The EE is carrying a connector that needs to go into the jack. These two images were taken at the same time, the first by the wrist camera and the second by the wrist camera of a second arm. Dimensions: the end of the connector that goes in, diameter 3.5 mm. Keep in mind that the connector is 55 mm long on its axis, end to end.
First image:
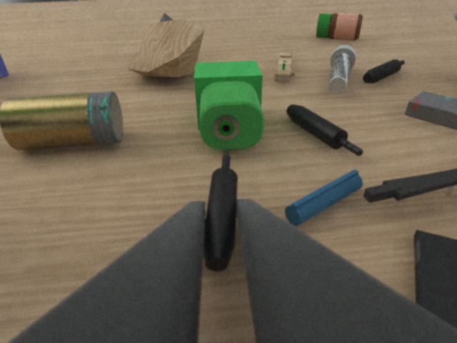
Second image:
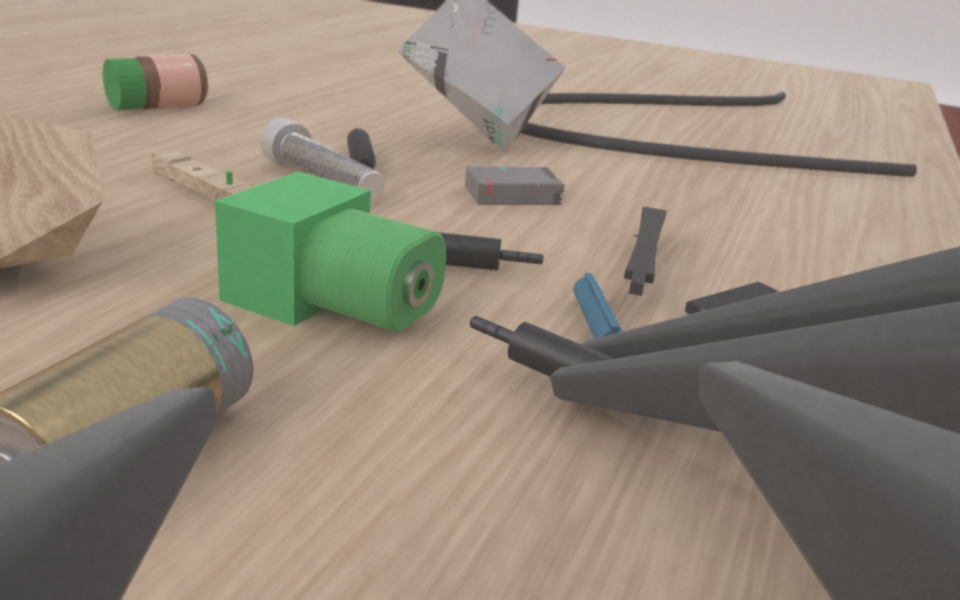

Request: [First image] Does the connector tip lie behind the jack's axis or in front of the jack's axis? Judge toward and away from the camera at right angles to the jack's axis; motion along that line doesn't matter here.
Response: behind

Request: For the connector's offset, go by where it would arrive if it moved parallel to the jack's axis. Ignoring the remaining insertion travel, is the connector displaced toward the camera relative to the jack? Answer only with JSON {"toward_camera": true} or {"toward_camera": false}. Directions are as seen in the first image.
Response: {"toward_camera": false}

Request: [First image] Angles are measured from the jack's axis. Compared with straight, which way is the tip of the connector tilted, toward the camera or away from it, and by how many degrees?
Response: Toward the camera, 2°

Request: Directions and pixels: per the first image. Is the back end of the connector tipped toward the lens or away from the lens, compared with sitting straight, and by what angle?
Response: Away from the lens, 2°

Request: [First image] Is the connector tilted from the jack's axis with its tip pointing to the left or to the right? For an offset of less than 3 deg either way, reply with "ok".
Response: right

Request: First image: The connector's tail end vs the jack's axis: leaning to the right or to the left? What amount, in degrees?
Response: left, 6 deg

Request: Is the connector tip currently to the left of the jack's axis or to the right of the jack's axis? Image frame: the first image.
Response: left

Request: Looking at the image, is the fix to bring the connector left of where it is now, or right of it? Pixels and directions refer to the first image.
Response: The fix is to bring it right.
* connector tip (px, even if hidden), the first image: (226,157)
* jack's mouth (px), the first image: (226,128)
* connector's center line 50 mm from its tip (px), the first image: (217,251)
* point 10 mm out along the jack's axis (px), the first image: (227,139)
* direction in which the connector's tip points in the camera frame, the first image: [0.05, -0.61, 0.79]
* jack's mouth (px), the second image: (421,284)
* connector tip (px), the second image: (472,321)
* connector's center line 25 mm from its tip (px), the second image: (556,357)
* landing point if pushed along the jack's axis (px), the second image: (418,304)
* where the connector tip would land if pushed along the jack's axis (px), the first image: (225,139)

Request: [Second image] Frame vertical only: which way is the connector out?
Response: Toward the bottom

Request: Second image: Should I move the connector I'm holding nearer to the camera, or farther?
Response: I should move it nearer.

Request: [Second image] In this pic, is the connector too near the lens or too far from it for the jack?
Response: Too far

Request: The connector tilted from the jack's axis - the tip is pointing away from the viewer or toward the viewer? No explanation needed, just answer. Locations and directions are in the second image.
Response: away
